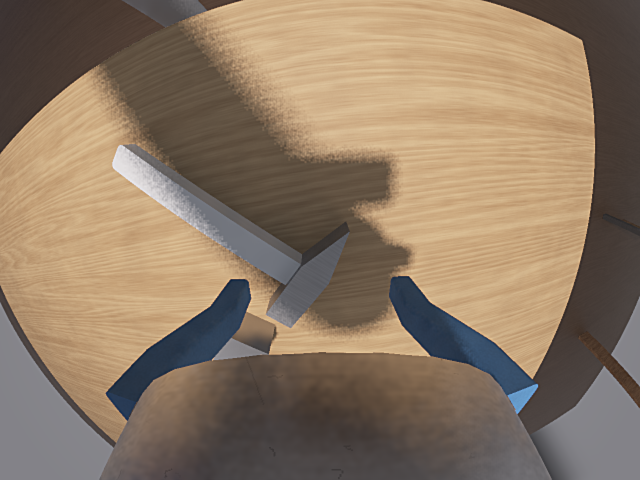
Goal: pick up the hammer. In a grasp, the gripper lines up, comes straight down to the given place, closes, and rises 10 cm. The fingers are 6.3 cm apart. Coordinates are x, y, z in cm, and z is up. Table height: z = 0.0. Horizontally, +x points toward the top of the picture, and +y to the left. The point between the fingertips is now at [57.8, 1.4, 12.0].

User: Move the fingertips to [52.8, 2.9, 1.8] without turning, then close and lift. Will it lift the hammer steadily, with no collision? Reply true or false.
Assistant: true
